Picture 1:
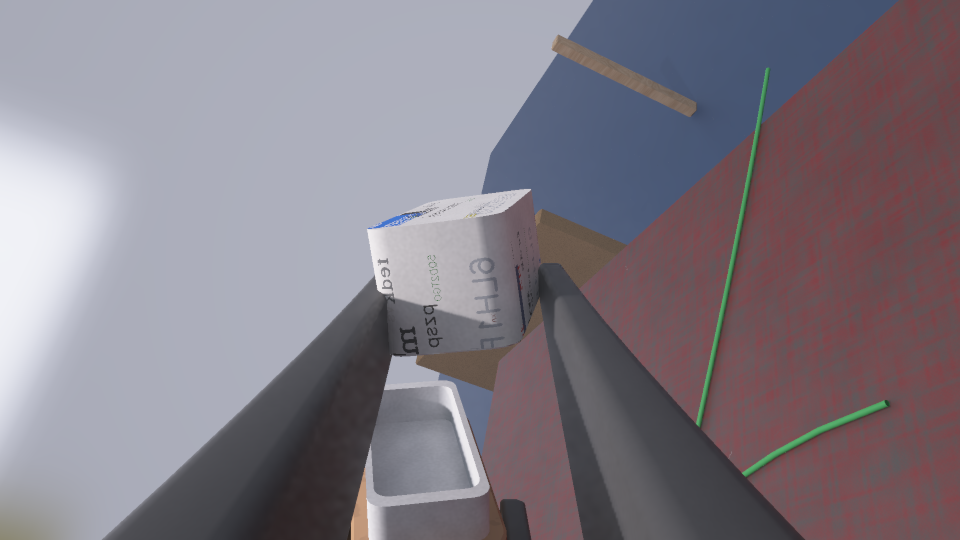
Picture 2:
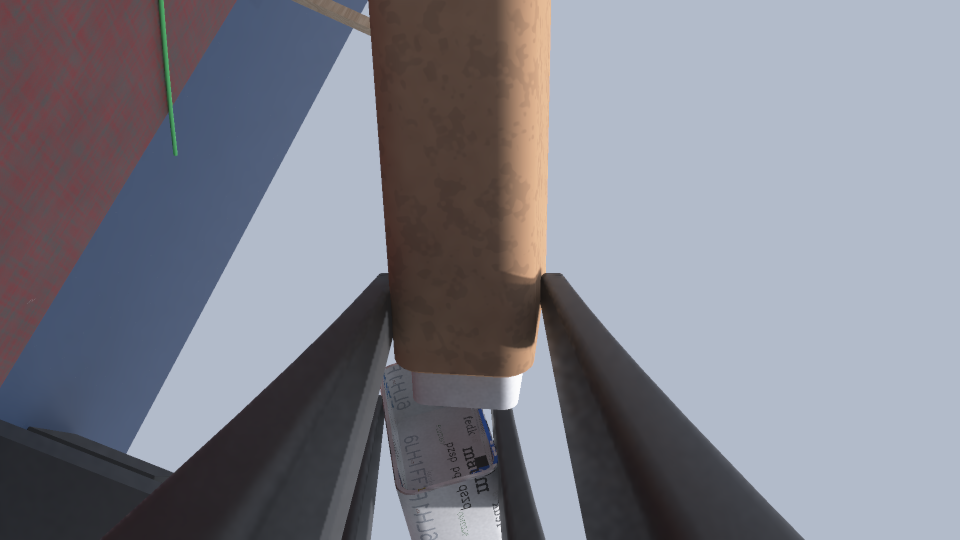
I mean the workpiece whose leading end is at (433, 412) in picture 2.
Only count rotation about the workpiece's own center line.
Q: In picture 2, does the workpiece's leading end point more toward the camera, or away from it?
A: Toward
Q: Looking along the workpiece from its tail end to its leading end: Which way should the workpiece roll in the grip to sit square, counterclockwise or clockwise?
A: Counterclockwise
